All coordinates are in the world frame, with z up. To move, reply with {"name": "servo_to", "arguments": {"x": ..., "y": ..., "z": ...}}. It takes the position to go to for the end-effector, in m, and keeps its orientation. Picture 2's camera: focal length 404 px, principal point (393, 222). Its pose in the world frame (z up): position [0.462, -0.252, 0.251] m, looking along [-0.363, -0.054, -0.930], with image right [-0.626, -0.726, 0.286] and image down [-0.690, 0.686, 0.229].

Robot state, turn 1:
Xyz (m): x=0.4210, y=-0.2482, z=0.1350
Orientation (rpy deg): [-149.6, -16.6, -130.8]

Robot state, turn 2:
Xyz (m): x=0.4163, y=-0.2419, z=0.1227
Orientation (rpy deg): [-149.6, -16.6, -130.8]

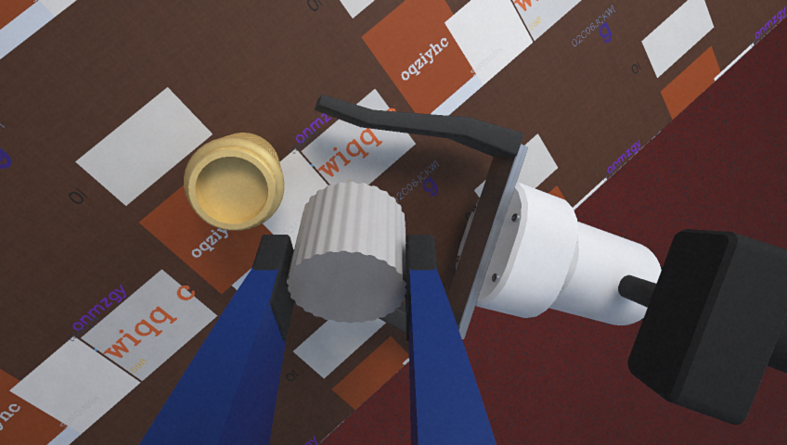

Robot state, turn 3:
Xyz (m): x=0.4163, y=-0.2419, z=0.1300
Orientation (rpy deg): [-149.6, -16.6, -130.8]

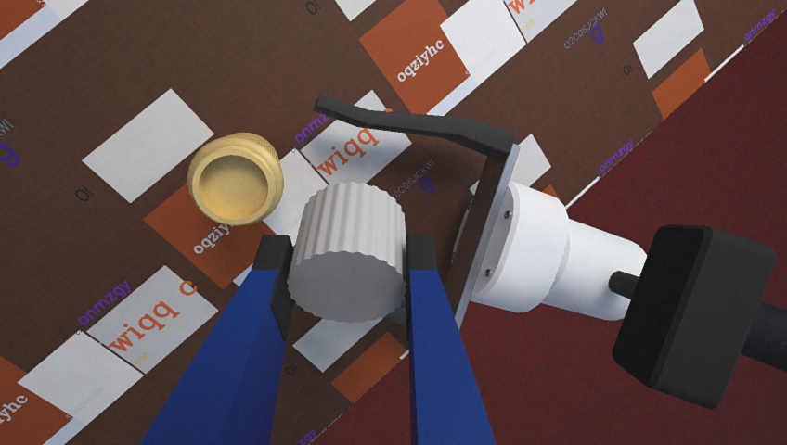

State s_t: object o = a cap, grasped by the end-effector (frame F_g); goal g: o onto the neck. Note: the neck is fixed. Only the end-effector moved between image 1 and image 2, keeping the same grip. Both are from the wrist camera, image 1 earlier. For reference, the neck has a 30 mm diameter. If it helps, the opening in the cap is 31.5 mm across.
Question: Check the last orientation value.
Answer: [-149.6, -16.6, -130.8]
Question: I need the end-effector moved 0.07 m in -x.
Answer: {"name": "servo_to", "arguments": {"x": 0.3463, "y": -0.2419, "z": 0.1300}}
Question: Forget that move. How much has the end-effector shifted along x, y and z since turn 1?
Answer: x=-0.0047, y=0.0063, z=-0.0050
